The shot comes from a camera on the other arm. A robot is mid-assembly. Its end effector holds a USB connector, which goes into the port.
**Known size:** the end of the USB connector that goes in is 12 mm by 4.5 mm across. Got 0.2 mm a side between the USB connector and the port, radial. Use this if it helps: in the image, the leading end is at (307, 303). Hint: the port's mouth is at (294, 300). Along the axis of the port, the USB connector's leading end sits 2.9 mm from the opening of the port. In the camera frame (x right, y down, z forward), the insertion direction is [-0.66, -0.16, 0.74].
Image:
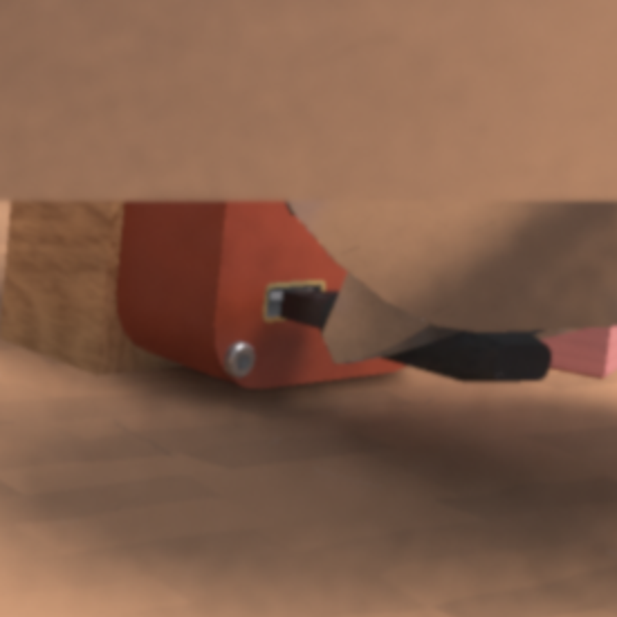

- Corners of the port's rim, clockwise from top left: (268, 288), (322, 283), (319, 312), (265, 317)
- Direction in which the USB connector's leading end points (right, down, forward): [-0.63, -0.13, 0.77]
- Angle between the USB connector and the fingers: 41.0°
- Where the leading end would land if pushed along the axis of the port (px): (294, 299)
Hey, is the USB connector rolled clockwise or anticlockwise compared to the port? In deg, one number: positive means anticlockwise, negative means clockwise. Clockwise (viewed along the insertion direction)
-2.6
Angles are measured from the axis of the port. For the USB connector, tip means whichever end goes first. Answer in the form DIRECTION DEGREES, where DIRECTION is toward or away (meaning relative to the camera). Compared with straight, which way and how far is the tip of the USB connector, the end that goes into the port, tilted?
away 2.6
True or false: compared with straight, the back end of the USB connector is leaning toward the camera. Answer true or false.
true
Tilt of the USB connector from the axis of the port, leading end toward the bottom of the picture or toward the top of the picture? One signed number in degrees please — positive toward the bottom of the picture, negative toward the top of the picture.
0.8
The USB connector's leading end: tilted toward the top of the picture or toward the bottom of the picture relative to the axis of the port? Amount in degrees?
Down, 0.8°
